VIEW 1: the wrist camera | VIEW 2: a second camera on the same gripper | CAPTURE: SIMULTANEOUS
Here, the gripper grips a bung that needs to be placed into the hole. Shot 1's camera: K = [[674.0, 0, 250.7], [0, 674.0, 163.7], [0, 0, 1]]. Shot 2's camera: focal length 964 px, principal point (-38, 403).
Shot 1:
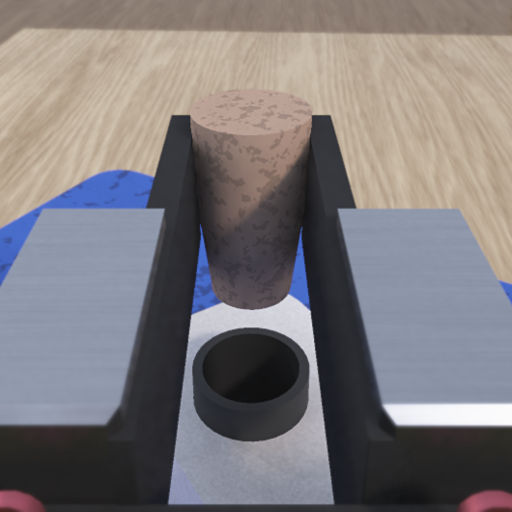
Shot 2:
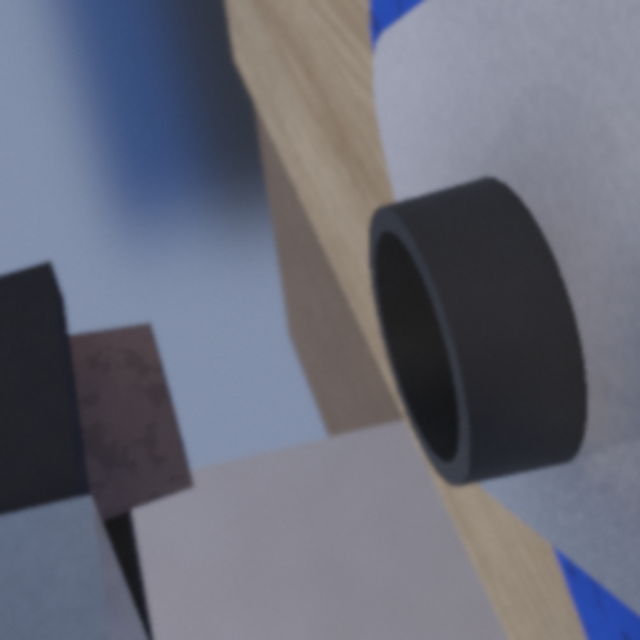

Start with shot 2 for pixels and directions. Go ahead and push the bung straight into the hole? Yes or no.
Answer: Yes. It's lined up and straight, so push it straight in.
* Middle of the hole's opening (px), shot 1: (250, 366)
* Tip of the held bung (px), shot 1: (251, 284)
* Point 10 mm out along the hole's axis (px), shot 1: (250, 324)
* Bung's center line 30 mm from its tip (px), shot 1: (251, 127)
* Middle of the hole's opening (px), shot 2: (413, 346)
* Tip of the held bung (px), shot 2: (172, 404)
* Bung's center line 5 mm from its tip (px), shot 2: (111, 419)
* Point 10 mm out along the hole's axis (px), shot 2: (280, 379)
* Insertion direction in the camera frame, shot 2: [0.94, -0.25, -0.22]
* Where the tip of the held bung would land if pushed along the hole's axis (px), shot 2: (413, 344)
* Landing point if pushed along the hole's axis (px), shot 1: (251, 365)
